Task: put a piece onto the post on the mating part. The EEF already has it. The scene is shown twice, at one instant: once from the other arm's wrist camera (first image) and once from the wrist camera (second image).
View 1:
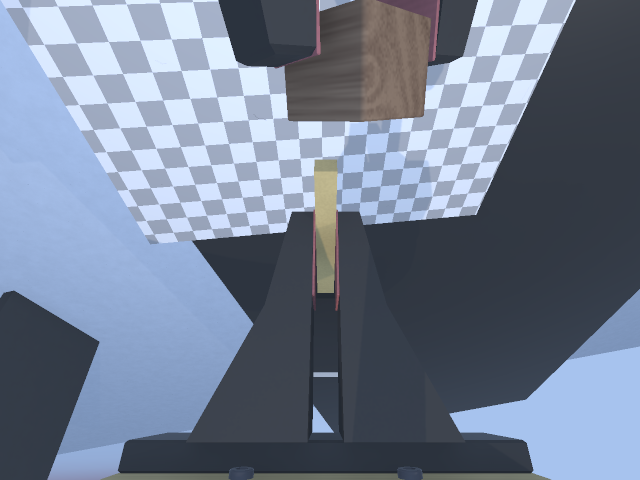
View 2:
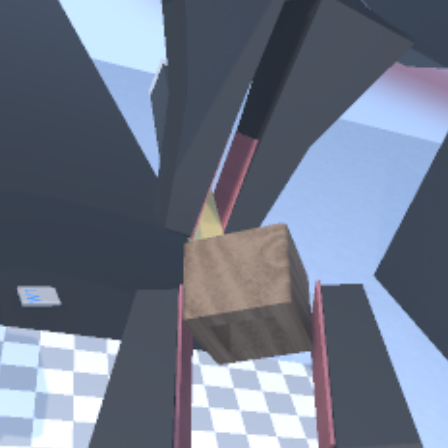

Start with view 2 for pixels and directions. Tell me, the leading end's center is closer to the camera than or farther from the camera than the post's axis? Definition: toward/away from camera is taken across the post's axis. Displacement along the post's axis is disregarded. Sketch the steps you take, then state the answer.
View 2: leading end at (249,260), post at (215,280)
View 1: leading end at (355,119), post at (325,165)
Let g be the gap along the axis, d the offset away from view 2's camera, and s the offset to the right in view 2
s ≈ 7.6 mm
In view 2 it looks -2.2 mm out along the axis: 0.61 g + 0.79 d - 0.03 s = -2.2
In view 1 it looks 8.4 mm out along the axis: 0.86 g + 0.41 d - 0.31 s = 8.4
Solving: g = 21.7 mm, d = -19.2 mm
So: closer
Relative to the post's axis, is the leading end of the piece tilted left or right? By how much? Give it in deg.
right, 11°
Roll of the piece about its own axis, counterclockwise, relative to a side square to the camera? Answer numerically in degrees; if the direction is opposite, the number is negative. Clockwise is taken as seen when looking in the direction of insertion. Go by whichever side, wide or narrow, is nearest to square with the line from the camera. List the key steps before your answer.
Across its leading end, its midline runs from (201,269) to (298,251)
Square to the camera, that would run from (198,262) to (299,259)
So it's rolled about 16° counterclockwise
So: 16
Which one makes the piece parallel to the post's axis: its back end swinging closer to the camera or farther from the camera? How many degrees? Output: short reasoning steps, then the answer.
If it were straight, the piece would be seen about 37° from end-on
It's seen about 56° from end-on
Its back end leans 56 - 37 = 19° farther from the camera, so its leading end points closer to the camera
So: closer, 19°
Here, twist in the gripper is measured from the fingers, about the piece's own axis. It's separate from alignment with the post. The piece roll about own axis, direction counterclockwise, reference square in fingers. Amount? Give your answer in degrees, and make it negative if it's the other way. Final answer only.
16
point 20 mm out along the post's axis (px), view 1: (325,90)
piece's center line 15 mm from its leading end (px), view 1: (356,25)
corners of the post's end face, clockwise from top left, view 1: (314,159), (336,159), (337,171), (314,171)
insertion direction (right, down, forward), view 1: [0.00, 0.73, 0.68]
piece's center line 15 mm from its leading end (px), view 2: (251,333)
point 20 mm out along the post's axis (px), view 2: (228,338)
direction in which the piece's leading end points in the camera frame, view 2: [-0.03, -0.88, 0.47]
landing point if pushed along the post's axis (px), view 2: (230,200)
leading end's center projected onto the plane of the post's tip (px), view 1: (349,210)
